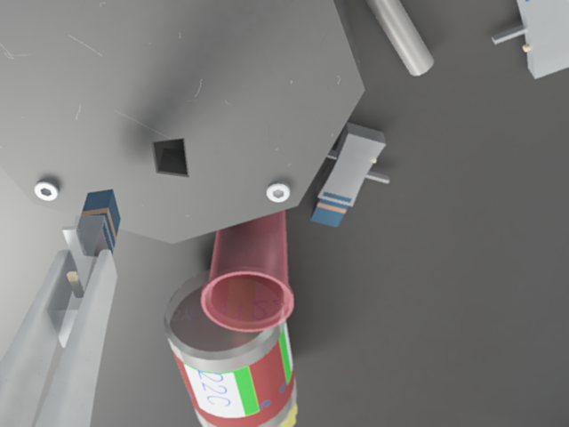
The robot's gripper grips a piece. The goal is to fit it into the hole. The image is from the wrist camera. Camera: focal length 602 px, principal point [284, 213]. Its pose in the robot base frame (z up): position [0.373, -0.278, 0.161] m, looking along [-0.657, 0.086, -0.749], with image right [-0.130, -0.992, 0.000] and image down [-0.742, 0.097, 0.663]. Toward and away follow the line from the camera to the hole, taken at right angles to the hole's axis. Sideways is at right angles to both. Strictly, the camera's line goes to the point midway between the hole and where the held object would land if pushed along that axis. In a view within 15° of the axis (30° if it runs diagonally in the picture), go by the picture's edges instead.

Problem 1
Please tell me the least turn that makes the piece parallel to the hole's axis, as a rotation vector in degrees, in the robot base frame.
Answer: [-2, 2, 0]
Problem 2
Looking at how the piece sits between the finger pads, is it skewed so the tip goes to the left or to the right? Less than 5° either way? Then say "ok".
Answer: ok
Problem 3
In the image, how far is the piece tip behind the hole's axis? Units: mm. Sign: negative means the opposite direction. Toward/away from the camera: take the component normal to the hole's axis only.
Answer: 11.5
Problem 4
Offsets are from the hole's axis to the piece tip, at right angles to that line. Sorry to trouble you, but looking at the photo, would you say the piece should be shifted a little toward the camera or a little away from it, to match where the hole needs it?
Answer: toward
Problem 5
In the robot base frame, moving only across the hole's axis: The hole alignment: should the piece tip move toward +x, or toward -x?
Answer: +x
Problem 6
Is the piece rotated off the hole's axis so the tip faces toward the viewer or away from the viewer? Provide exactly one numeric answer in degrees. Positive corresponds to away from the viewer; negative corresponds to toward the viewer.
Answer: -1.3
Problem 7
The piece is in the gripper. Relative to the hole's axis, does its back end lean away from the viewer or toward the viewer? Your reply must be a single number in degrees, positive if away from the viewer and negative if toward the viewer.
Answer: 1.3
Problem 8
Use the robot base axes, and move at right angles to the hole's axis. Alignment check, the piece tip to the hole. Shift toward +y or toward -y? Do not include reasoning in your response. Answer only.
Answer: -y
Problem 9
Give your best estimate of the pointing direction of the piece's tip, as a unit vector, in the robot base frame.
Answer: [0.04, 0.03, -1.00]
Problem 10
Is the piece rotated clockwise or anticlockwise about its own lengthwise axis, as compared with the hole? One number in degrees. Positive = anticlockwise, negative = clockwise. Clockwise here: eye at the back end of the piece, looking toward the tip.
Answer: 0.6
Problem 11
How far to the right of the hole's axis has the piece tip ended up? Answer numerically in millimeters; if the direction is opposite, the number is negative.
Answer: -12.4
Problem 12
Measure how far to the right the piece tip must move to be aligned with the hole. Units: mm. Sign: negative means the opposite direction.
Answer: 12.4
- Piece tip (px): [104, 203]
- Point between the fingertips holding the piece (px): [89, 260]
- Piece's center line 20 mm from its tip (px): [88, 263]
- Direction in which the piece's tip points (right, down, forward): [-0.04, -0.69, 0.72]
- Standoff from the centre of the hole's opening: 10.7 mm
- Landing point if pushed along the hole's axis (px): [113, 177]
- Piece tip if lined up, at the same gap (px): [164, 184]
